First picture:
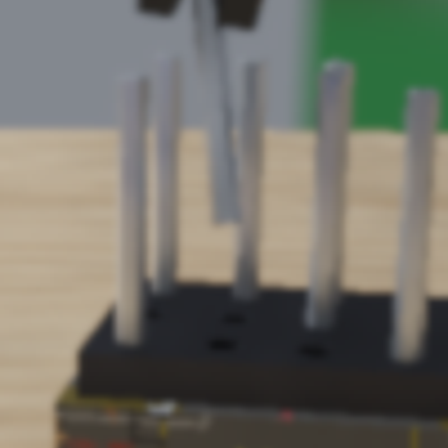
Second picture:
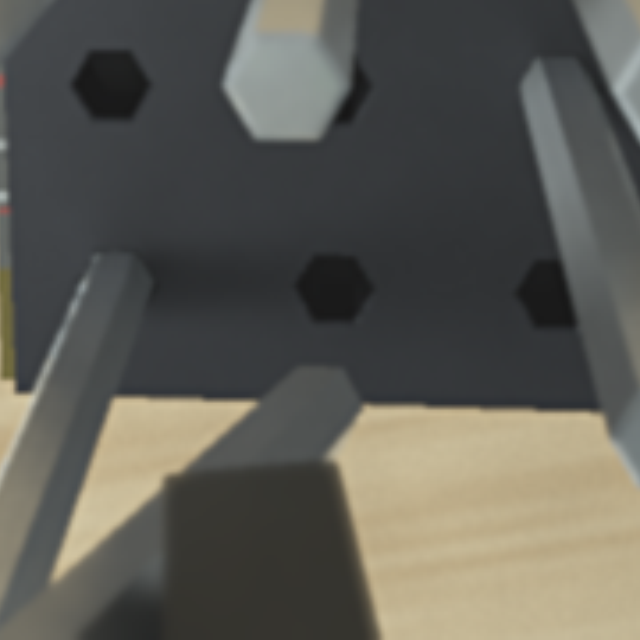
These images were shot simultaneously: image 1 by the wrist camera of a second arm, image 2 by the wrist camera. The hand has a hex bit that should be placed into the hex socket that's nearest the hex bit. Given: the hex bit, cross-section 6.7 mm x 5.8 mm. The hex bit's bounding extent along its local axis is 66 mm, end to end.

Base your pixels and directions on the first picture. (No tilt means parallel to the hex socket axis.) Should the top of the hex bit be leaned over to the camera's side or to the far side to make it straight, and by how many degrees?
To the camera's side, 18 degrees.
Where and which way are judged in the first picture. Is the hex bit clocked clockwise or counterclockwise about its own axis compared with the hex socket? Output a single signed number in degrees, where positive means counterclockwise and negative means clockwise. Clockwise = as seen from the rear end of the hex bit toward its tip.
+2
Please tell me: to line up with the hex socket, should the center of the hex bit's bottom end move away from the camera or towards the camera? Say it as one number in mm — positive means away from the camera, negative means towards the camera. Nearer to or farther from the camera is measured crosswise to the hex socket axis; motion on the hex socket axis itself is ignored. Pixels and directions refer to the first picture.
-3.0
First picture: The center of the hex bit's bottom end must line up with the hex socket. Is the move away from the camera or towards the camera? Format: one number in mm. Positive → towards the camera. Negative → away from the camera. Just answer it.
+3.0
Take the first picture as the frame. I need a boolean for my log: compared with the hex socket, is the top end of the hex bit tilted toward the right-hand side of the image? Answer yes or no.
no
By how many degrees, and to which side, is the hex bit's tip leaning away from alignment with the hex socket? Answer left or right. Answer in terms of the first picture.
7 degrees, right
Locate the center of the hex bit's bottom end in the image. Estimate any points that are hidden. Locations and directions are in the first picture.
(227, 225)
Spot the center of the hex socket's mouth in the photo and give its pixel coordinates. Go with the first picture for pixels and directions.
(222, 344)
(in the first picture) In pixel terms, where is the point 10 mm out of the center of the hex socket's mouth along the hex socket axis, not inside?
(223, 300)
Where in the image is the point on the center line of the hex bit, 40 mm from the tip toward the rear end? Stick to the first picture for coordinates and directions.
(211, 44)
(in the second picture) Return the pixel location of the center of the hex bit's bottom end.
(322, 405)
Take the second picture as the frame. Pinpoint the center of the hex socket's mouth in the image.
(334, 290)
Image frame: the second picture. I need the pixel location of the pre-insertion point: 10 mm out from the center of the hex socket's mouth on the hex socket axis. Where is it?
(329, 342)
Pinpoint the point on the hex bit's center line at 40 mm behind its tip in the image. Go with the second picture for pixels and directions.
(161, 576)
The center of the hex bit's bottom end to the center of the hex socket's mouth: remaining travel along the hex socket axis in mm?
26.1 mm
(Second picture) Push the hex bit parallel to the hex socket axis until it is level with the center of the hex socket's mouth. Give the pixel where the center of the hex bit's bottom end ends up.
(335, 259)
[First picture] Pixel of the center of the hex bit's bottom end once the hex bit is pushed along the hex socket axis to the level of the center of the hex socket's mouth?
(224, 340)
